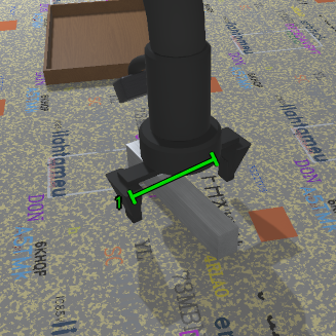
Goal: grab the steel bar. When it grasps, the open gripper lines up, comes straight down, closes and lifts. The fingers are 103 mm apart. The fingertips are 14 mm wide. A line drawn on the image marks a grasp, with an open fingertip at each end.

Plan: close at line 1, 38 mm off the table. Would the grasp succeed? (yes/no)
no
